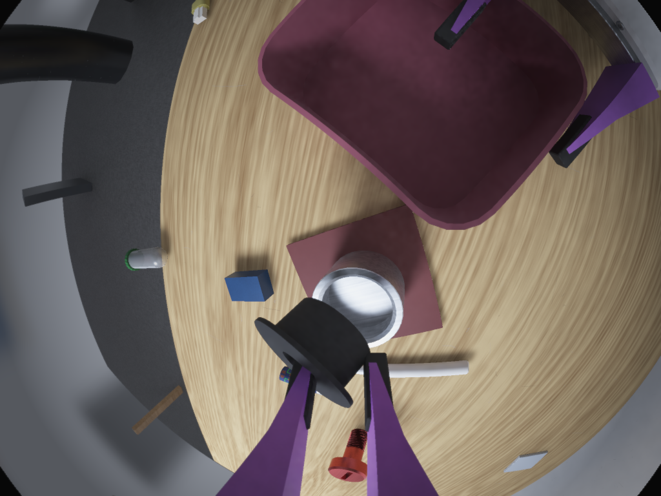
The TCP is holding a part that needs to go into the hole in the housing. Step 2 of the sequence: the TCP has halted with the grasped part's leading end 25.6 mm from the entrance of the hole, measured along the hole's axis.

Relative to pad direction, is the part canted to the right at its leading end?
yes

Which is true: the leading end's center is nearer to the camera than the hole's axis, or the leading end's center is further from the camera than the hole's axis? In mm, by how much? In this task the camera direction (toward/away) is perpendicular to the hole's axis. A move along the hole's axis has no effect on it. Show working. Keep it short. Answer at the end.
Leading end at (333, 330), hole at (355, 312)
Gap along the axis ≈ 25.6 mm
Pushed straight in, it lands at (347, 304)
Its miss has a component of 4.1 px nearer to the camera
Scale that way ≈ 1.56 px/mm
Offset = 4.1 / 1.56 = 2.6 mm
=> nearer, 2.6 mm

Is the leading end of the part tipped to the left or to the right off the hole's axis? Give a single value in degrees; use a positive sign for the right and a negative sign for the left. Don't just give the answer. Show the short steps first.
Leading end at (333, 330)
10 mm back along its center line: (319, 346)
If it were straight, that would be at (326, 343)
The difference has a component of 6.1 px to the left
At about 2.34 px/mm, that's 6.1 / 2.34 = 2.6 mm
Its tail end leans asin(2.6 / 10) = 15° that way, so its leading end points to the right
=> 15

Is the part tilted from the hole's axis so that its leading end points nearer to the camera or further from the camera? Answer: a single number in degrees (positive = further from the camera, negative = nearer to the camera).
-30
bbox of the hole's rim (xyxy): [320, 278, 392, 341]
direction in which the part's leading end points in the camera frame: [0.64, -0.55, 0.54]
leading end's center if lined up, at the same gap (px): (343, 339)
